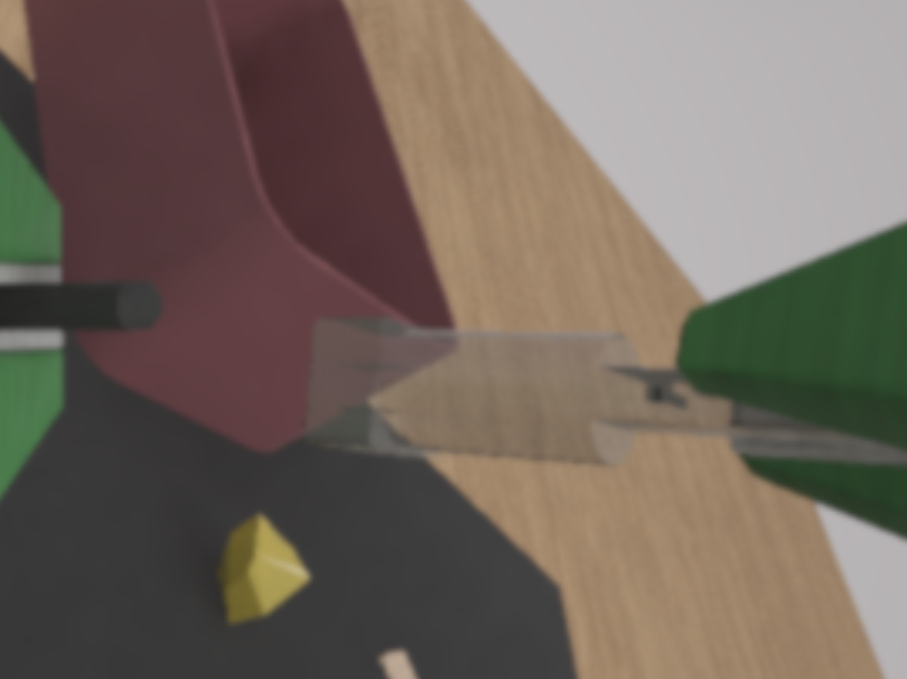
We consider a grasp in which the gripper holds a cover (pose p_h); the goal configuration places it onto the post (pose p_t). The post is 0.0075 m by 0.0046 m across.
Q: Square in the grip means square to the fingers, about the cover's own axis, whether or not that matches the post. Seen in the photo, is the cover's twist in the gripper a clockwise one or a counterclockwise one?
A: It's a counterclockwise twist.
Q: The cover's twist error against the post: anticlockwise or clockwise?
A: The twist error is clockwise.
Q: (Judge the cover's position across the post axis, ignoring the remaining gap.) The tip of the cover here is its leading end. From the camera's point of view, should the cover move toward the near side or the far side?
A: Toward the near side.
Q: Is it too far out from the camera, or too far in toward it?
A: Too far out from the camera, 40.4 mm.
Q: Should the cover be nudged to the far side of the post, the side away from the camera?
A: No
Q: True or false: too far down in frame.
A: True
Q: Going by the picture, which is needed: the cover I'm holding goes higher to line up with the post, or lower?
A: higher
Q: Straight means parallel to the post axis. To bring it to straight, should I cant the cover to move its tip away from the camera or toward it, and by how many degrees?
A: Tip toward the camera, 5.7°
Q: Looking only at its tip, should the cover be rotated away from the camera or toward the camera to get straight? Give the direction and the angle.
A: Toward the camera, 5.7°
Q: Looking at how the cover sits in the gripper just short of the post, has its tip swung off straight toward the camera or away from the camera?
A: Its tip has swung 5.7° away from the camera.
